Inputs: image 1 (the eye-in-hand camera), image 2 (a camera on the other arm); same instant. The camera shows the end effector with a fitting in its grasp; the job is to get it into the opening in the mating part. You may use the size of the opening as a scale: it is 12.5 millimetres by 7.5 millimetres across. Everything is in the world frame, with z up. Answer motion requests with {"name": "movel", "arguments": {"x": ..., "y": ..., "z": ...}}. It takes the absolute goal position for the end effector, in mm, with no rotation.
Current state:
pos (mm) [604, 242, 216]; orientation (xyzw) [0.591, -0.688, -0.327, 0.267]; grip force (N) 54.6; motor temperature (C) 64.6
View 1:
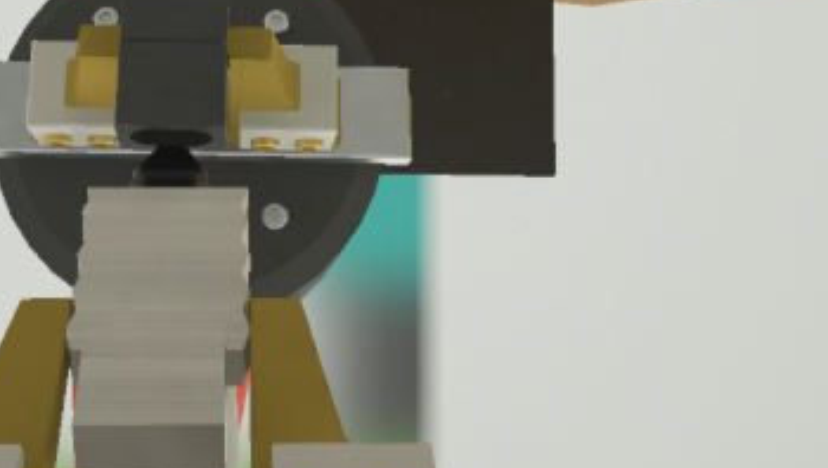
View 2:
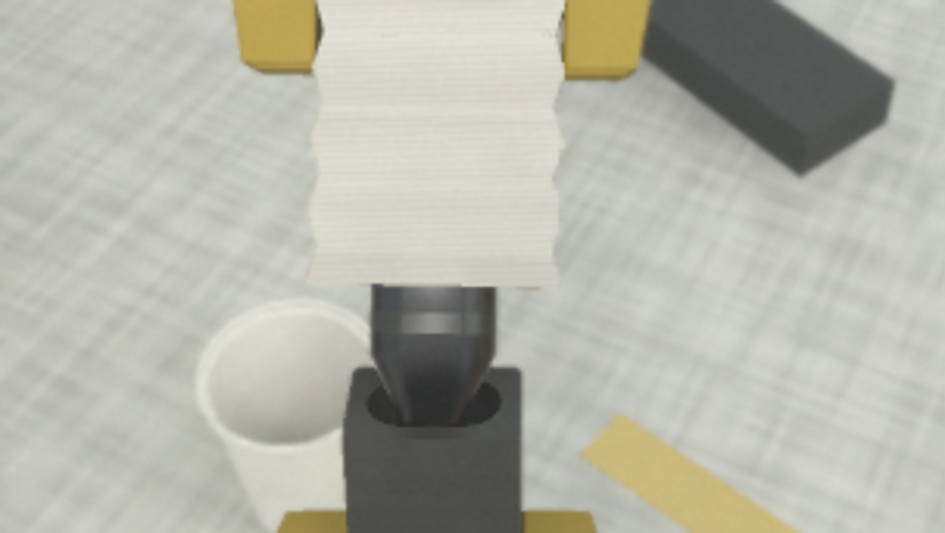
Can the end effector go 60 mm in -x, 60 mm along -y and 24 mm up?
{"name": "movel", "arguments": {"x": 544, "y": 182, "z": 240}}
